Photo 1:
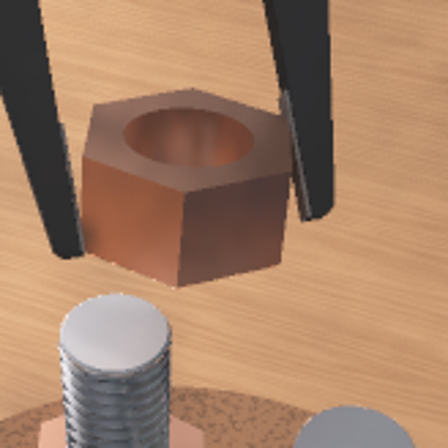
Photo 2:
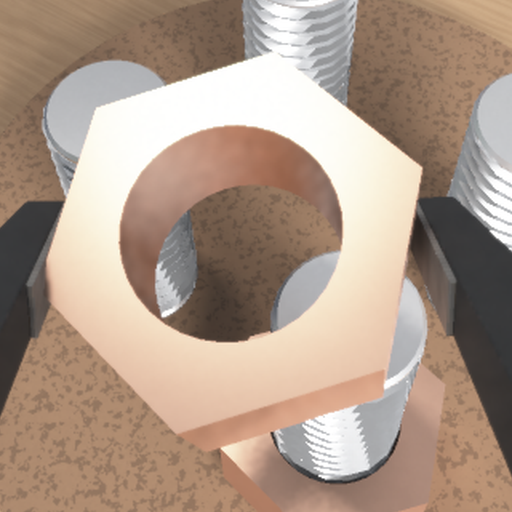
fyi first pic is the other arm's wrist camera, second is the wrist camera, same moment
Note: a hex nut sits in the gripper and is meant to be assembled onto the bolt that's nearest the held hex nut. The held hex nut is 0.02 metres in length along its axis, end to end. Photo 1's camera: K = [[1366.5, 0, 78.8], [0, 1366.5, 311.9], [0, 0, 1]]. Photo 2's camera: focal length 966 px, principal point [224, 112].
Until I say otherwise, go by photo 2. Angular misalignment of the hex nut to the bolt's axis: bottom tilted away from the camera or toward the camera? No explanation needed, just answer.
Away
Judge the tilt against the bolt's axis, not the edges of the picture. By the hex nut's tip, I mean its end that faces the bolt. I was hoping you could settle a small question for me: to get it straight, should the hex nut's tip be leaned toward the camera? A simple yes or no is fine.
Yes
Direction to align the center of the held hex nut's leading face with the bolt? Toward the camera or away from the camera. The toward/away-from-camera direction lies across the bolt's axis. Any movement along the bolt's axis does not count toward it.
Away
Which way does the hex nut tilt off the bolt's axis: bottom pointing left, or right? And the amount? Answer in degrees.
Right, 4.4°
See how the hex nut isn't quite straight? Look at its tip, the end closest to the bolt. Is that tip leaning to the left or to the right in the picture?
Right
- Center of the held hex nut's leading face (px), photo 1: [181, 229]
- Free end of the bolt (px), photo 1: [114, 331]
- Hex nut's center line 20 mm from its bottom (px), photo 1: [188, 138]
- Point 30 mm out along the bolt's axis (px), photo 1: [111, 223]
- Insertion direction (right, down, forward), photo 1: [0.04, 0.70, 0.72]
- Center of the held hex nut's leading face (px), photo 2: [250, 275]
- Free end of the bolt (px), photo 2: [349, 317]
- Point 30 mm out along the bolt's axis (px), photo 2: [365, 218]
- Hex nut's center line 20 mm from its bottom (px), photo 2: [229, 229]
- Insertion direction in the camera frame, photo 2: [0.04, 0.58, 0.81]
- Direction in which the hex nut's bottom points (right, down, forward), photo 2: [0.14, 0.41, 0.90]
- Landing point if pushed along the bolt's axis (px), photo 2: [252, 343]
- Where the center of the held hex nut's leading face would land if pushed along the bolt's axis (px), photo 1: [179, 308]
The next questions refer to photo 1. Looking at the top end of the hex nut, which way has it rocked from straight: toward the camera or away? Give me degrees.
Away from the camera, 12.1°
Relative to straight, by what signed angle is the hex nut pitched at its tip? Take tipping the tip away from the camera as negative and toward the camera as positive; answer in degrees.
+12.1°
